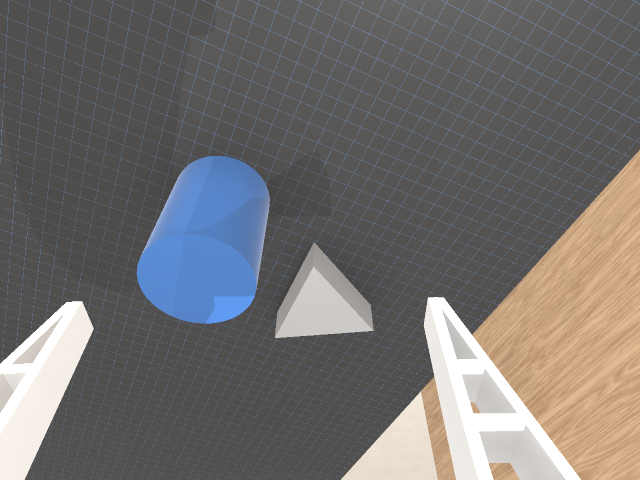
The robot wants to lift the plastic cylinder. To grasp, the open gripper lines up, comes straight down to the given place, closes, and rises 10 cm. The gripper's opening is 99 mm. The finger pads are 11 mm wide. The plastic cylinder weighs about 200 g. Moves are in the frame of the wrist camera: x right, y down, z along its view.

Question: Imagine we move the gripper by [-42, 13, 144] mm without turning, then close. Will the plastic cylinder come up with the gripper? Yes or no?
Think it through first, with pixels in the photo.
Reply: Open fingertips: [132, 300] and [301, 298]
Their height above the table: 57 mm
Way in: clear.
The fingers overlap it by 23 mm from their tips.
They only catch its edge, so the first finger pushes it aside.
Answer: No
